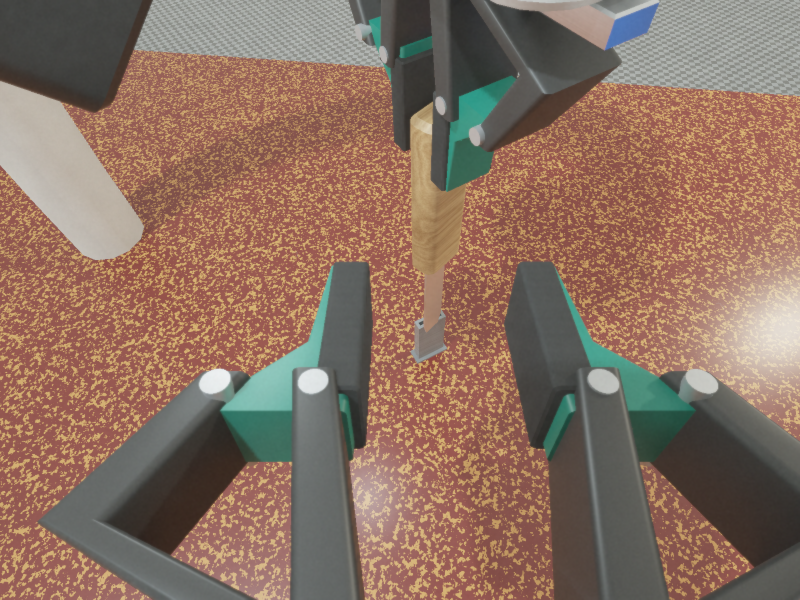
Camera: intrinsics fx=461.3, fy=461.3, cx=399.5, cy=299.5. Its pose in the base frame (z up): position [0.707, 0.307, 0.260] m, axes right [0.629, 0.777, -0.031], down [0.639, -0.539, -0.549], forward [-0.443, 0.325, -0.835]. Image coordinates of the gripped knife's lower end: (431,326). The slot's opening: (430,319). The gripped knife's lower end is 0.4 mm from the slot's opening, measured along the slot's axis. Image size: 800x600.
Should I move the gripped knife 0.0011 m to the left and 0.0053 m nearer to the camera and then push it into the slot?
No. That move goes the wrong way. Turn the gripped knife 19° clockwise, as seen from its upper end. Move the gripped knife 0.0011 m to the left and 0.0053 m further from the camera. Then slide it straight in.
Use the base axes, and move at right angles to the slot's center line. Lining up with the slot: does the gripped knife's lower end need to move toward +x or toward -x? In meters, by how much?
-x, 0.0046 m
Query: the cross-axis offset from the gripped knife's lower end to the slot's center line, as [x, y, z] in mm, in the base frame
[-4.6, 2.8, 0.0]
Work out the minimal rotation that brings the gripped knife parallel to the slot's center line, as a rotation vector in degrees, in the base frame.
[0, 0, 0]
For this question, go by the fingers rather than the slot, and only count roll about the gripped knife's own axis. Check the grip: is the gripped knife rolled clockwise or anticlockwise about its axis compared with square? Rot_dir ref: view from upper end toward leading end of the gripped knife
anticlockwise
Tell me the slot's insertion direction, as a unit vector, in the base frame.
[0.00, 0.00, -1.00]
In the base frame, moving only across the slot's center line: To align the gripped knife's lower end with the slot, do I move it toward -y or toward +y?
+y
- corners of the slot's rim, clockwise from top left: (418,322), (440,312), (441,315), (420,325)
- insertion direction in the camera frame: [0.03, 0.55, 0.84]
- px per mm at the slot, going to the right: 1.8
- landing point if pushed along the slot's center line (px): (431,327)
